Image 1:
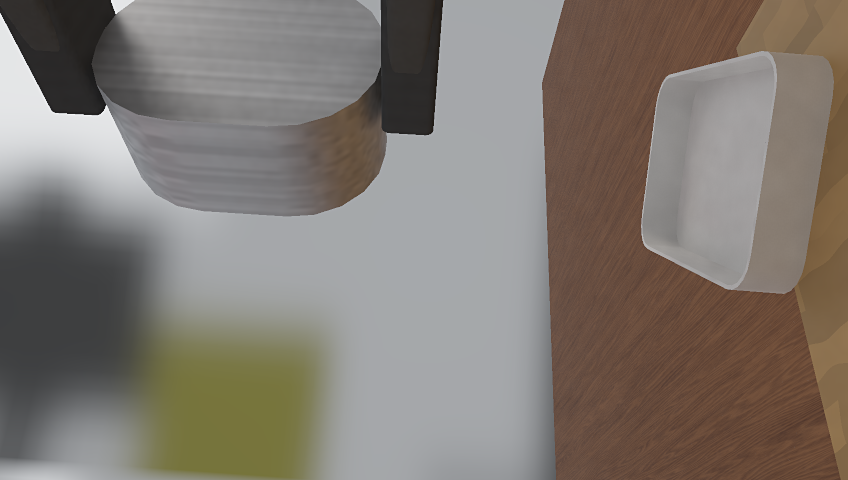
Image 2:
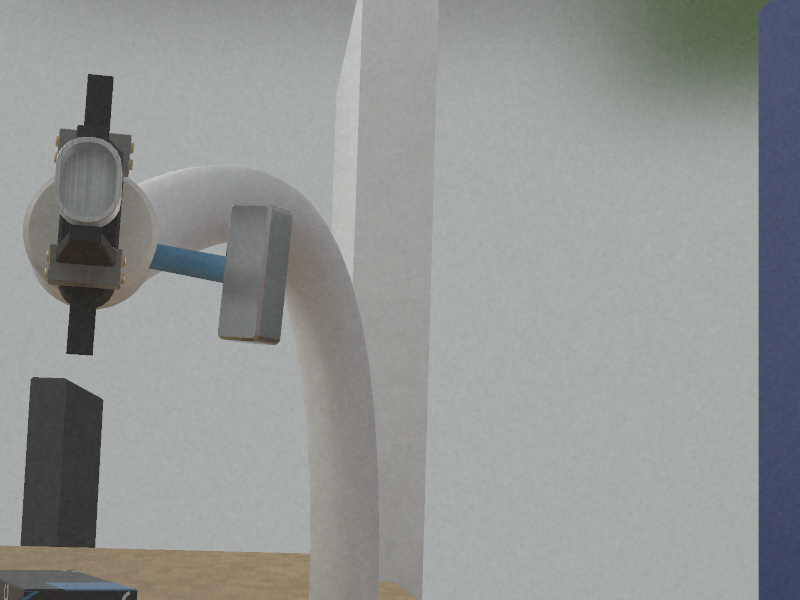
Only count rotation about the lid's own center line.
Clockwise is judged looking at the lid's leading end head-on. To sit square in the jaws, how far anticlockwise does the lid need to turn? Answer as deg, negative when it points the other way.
-1
